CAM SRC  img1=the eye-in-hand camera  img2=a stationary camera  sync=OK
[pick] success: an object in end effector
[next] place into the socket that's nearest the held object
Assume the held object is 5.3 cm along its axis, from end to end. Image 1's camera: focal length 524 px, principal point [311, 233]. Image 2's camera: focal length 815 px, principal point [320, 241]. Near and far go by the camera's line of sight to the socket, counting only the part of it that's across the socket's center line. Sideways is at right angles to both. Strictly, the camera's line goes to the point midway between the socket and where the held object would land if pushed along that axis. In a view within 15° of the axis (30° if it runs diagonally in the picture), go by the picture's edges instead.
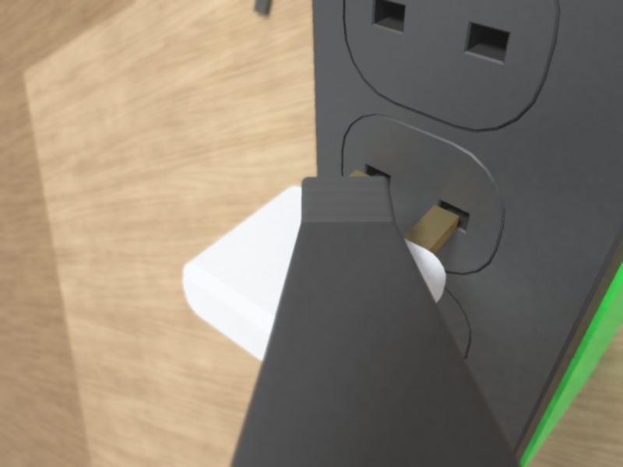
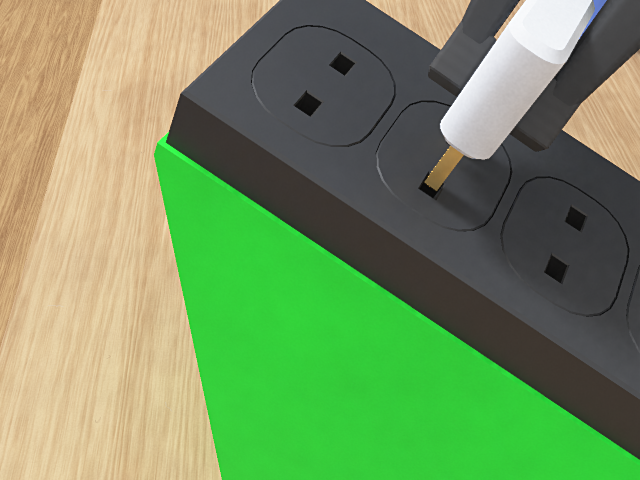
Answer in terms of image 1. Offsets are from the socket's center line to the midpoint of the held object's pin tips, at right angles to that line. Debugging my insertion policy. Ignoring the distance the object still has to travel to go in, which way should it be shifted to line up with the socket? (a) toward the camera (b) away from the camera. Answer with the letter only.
a
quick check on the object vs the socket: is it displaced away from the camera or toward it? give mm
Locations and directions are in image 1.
away from the camera, 0.7 mm
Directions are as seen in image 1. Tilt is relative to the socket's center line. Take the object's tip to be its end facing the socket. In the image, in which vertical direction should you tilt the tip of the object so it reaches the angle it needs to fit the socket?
Down
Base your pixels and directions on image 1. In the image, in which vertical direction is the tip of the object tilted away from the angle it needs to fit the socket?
Up
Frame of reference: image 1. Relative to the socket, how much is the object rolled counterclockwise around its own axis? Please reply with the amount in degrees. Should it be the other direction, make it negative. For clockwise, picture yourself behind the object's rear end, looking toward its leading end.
-2.2
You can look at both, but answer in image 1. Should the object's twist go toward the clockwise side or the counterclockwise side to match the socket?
counterclockwise
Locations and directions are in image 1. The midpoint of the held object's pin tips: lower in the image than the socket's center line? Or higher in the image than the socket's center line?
higher
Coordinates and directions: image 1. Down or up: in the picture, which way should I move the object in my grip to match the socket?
down
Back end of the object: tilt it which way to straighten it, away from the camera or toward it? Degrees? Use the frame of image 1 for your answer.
Away from the camera, 3.0°
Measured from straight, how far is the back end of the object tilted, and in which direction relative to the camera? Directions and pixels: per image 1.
3.0°, toward the camera
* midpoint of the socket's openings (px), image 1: [413, 196]
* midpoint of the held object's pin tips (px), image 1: [405, 197]
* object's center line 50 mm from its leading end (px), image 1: [265, 330]
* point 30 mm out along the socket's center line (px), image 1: [329, 261]
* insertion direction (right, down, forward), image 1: [0.69, -0.49, 0.53]
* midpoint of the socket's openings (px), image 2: [446, 162]
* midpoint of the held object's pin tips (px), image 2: [447, 161]
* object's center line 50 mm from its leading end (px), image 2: [552, 19]
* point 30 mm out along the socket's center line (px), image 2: [501, 88]
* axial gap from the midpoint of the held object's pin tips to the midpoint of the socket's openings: 1.4 mm
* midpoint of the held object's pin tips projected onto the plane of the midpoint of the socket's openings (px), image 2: [444, 165]
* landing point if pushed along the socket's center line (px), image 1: [408, 194]
